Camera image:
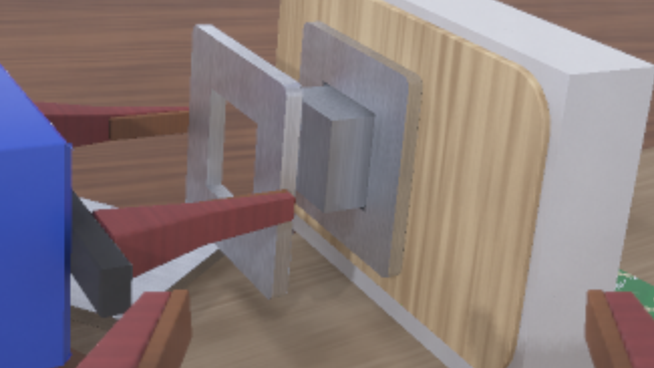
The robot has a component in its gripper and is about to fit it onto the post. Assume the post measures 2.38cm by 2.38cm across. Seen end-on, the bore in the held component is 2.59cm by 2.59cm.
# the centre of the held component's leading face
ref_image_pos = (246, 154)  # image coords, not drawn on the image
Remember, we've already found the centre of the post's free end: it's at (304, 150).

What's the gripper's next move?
It's lined up and straight, so guide it straight on.

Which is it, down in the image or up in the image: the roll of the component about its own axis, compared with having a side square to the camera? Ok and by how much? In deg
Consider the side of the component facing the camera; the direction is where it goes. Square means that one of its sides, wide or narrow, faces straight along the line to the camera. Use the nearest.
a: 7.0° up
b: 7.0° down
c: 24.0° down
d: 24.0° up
c
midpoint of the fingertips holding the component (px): (237, 158)
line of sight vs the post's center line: 62.8°
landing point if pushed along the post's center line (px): (304, 147)
